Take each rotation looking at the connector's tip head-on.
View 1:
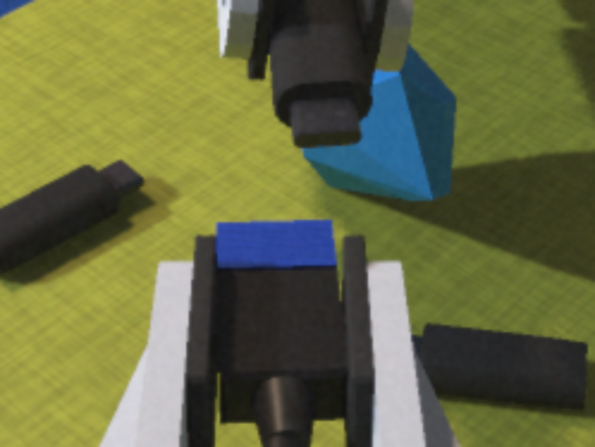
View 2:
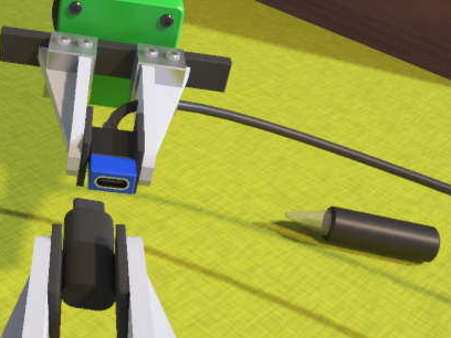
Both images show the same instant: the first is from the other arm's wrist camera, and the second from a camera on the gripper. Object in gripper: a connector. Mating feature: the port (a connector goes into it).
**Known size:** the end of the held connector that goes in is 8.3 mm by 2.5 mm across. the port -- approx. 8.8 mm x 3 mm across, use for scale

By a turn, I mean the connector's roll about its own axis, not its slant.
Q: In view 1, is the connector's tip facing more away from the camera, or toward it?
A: Toward

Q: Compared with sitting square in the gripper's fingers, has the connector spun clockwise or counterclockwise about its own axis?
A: Counterclockwise

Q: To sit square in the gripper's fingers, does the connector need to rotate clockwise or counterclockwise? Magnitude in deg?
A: 11 degrees clockwise
